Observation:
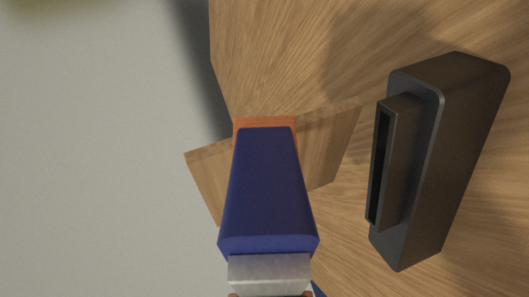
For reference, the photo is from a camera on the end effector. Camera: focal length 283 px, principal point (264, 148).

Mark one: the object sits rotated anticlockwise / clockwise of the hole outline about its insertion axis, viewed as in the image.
clockwise
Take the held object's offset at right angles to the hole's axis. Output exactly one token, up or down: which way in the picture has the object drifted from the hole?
up
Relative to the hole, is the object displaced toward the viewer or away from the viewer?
Away from the viewer
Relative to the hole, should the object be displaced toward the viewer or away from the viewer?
Toward the viewer
